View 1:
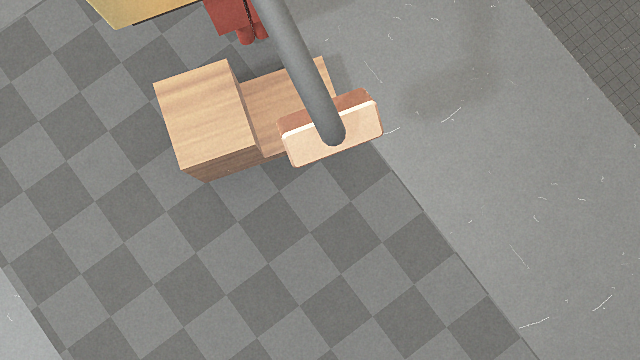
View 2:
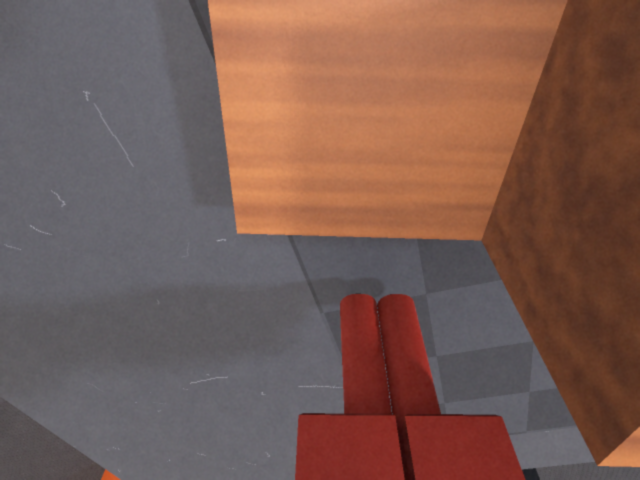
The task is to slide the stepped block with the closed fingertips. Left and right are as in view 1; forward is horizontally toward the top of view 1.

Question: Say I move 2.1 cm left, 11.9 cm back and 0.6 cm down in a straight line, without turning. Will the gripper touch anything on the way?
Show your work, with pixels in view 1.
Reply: Path of the gripper's tip: (254, 35) to (225, 196)
Height above the table: 0.8 cm to 0.2 cm
After 2.8 cm, a finger hits the stepped block at (204, 66).
Answer: Yes.
